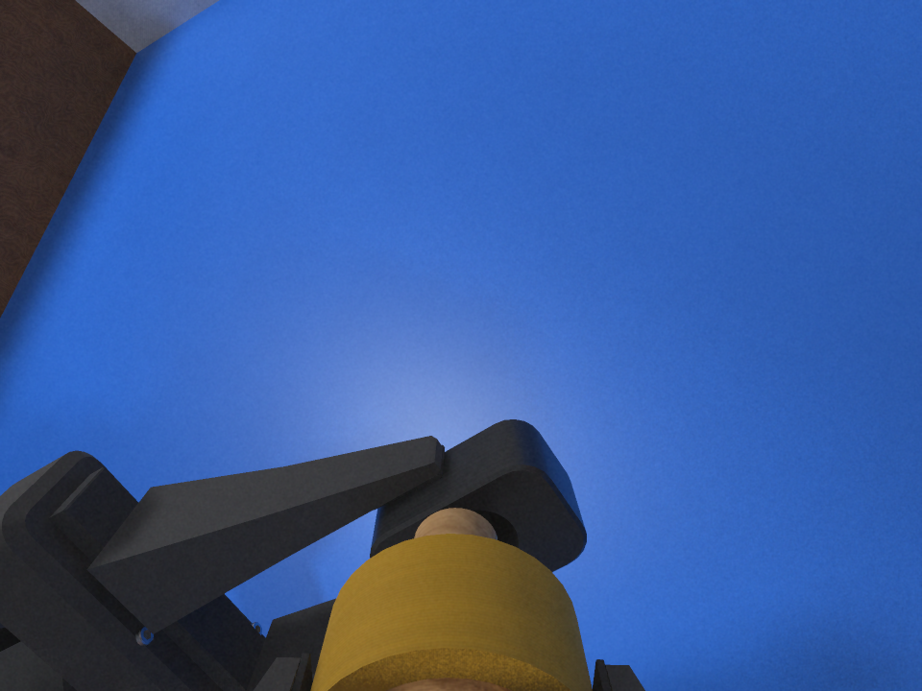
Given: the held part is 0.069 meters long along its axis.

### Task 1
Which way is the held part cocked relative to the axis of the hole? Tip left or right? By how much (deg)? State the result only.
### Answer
1° right
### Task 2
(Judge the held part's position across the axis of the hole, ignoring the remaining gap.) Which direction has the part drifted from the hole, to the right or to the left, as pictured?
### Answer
It has drifted to the left.
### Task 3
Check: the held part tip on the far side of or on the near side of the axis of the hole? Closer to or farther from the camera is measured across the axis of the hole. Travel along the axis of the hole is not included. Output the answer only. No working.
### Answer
near side
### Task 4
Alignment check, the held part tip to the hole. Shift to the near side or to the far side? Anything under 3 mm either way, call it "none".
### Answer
far side
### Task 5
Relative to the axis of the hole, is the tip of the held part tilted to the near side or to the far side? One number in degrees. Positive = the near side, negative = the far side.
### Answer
-2
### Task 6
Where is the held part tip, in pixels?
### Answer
[455, 541]
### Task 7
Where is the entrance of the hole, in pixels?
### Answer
[477, 544]
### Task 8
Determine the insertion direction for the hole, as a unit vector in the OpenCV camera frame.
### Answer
[-0.02, -0.37, 0.93]
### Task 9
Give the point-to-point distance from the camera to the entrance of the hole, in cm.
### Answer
16.5 cm
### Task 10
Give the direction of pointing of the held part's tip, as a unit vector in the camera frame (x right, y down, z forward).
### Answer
[0.01, -0.35, 0.94]
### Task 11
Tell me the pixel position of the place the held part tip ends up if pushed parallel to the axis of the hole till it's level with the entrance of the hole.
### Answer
[455, 521]
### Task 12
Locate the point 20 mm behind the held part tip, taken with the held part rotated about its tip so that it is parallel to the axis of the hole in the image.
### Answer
[456, 607]
